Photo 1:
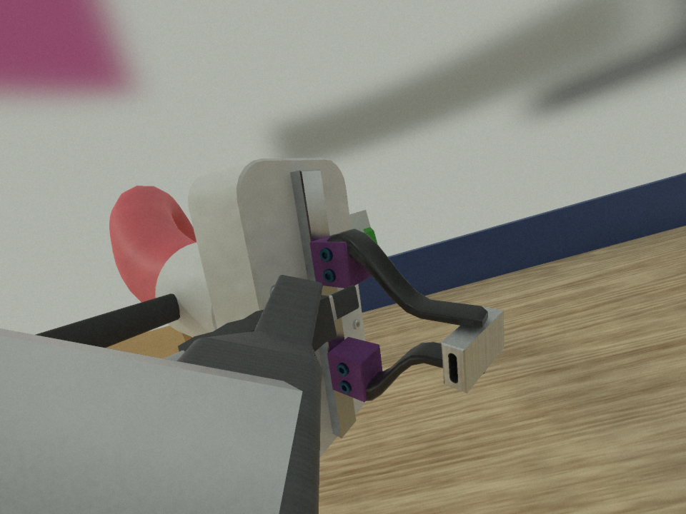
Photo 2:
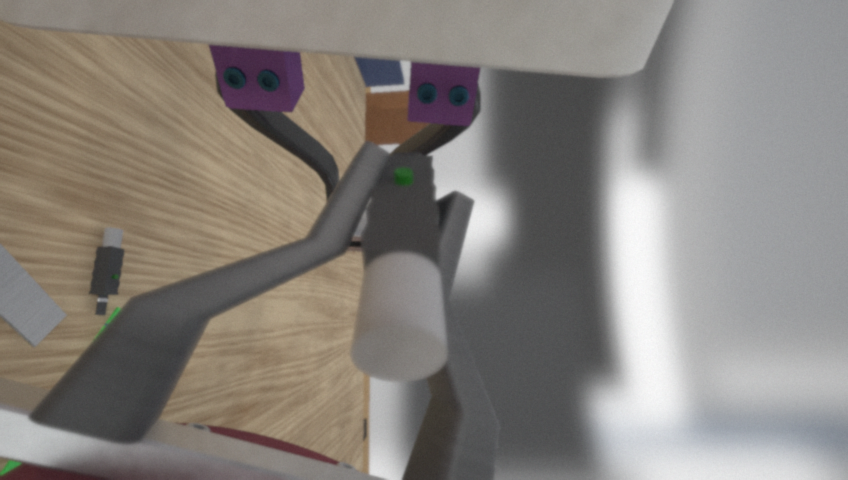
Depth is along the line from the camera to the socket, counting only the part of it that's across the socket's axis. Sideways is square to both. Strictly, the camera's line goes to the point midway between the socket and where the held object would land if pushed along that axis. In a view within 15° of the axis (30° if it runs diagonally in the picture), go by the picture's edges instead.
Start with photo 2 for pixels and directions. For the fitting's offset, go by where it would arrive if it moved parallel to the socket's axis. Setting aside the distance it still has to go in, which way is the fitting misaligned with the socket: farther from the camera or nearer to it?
Nearer
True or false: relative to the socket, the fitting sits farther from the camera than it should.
False
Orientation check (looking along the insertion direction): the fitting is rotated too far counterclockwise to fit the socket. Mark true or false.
True
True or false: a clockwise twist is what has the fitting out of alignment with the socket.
False
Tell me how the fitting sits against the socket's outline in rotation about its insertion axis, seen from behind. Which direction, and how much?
Counterclockwise, 4.6 degrees
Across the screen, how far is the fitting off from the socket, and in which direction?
11.4 mm to the right
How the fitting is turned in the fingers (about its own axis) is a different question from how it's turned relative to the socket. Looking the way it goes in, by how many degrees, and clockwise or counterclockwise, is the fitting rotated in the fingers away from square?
It's rotated 31.6° counterclockwise away from square.
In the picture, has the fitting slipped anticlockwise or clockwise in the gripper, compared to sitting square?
anticlockwise
